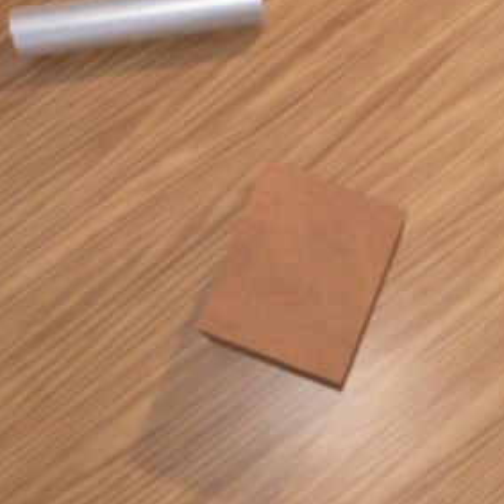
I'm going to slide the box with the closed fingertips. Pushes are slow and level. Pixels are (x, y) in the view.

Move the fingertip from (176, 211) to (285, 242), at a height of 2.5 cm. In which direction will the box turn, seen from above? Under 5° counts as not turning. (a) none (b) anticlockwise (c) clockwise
c
